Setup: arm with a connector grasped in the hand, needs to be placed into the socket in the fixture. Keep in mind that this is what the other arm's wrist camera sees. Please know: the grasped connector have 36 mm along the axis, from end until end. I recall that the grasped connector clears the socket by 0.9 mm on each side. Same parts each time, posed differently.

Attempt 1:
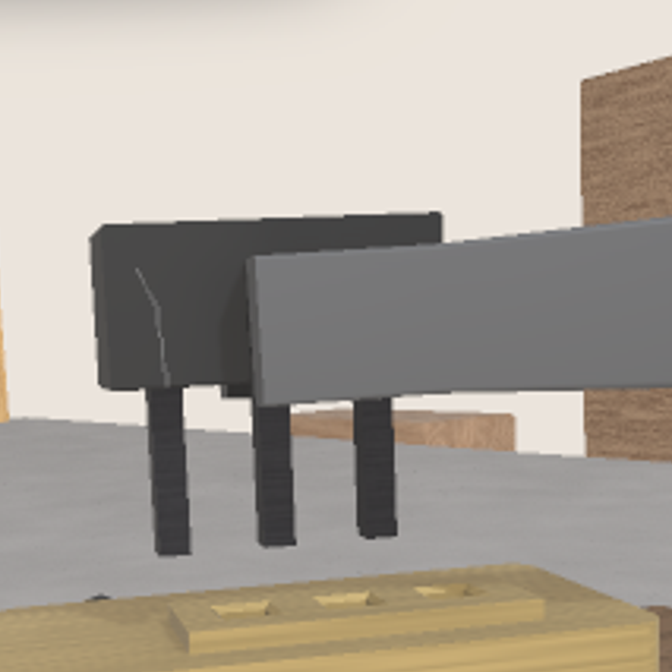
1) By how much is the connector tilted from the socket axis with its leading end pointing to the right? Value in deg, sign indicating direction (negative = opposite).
0.0
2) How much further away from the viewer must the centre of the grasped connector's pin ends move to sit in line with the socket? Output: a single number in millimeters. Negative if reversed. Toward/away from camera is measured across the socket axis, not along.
-1

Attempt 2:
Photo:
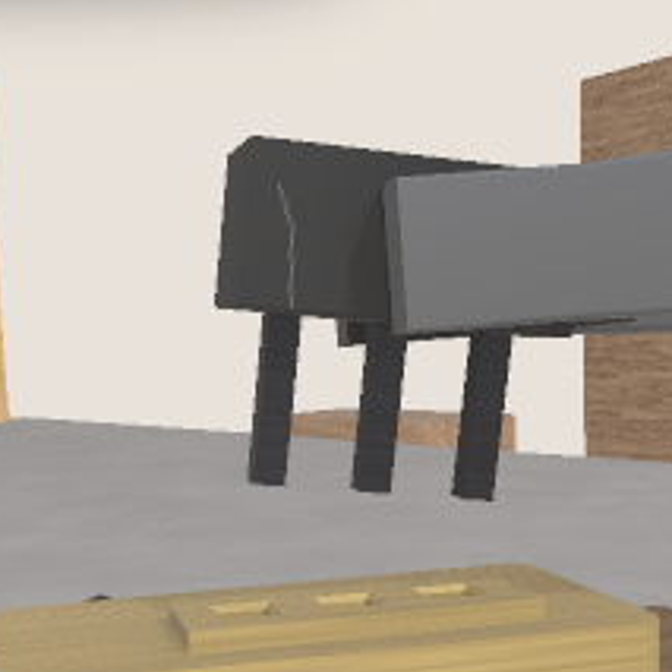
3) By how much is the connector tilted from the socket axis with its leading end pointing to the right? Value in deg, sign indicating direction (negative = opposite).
-8.2
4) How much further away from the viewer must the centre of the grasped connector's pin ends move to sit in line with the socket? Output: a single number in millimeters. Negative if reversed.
-1

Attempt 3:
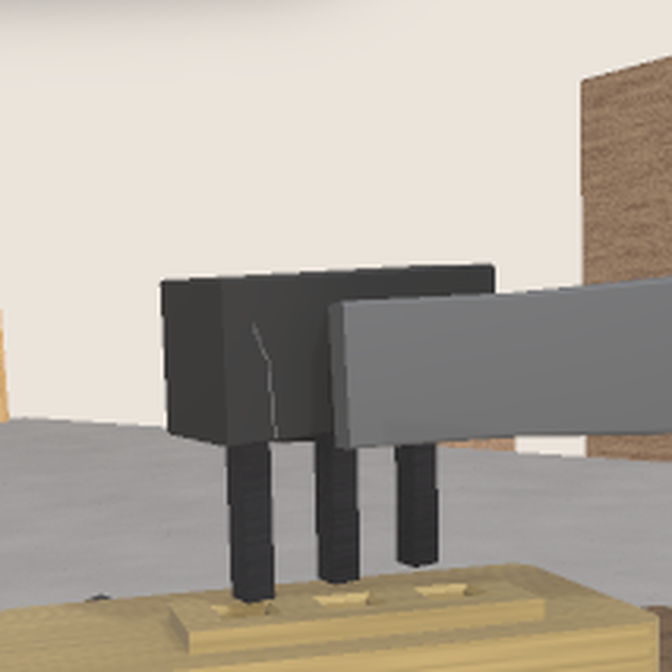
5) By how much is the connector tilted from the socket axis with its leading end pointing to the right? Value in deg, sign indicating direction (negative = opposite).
-1.1
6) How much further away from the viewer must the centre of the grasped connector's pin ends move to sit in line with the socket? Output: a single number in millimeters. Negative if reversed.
-6

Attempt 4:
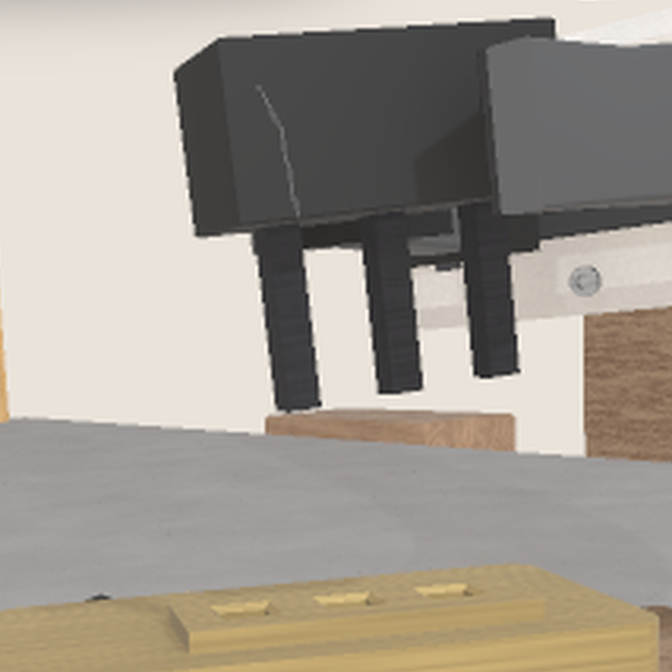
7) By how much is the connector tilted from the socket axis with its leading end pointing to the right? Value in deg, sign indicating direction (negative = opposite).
+4.2
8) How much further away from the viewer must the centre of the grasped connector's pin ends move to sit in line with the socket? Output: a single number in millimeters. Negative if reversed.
+4

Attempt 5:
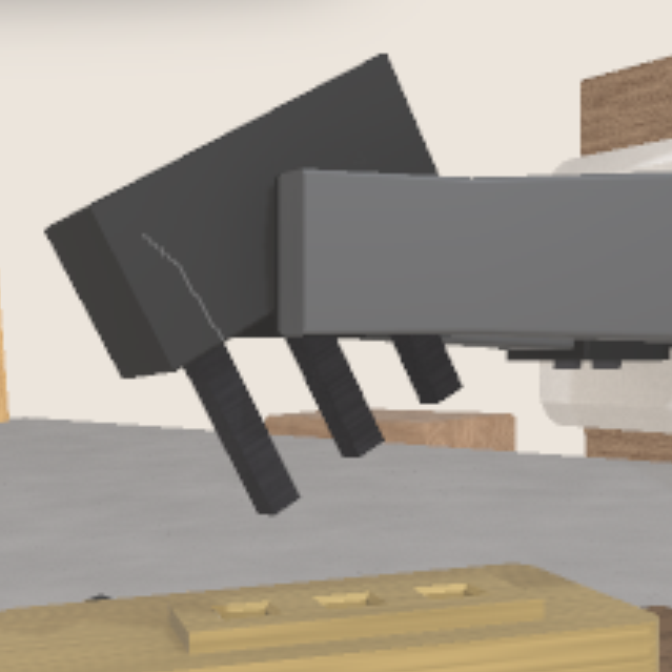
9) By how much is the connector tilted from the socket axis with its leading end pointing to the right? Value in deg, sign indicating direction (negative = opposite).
+22.3
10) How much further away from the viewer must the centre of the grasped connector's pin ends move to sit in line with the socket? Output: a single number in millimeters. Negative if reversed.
+4

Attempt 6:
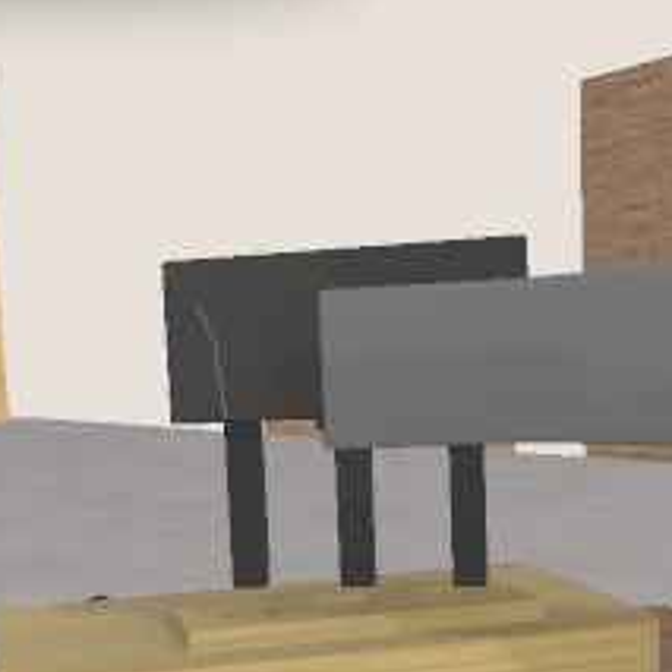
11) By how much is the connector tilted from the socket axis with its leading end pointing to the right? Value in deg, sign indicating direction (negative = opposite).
+0.1
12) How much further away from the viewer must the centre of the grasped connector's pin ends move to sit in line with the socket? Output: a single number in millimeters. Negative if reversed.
+3

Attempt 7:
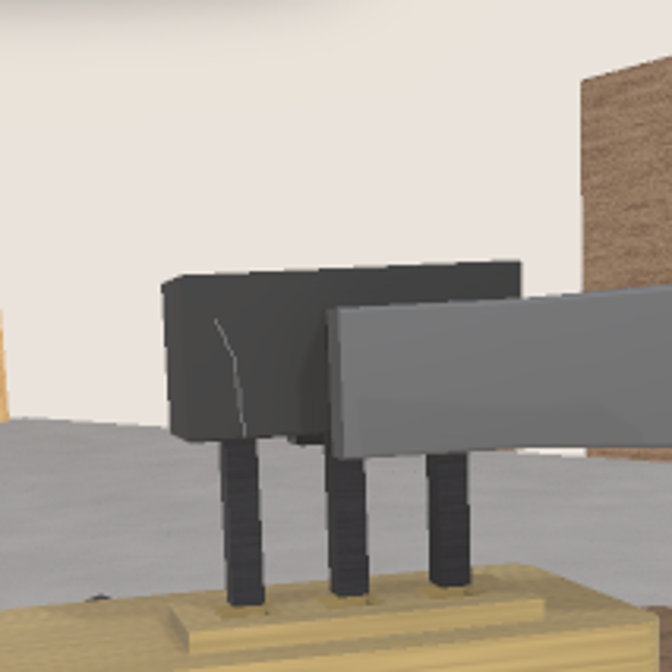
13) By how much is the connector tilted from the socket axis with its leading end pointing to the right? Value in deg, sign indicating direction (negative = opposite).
0.0
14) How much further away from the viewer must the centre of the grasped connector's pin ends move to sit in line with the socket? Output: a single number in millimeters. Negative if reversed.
0

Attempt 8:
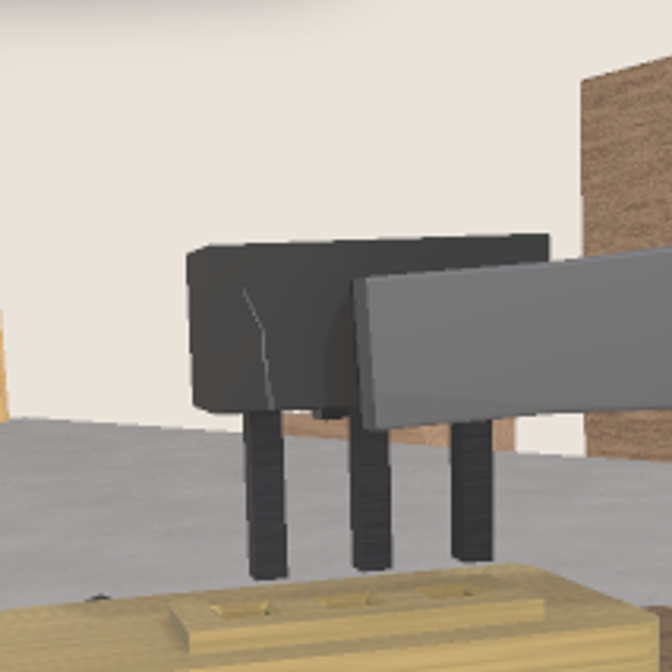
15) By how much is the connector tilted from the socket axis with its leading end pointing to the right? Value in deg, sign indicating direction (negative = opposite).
-0.6
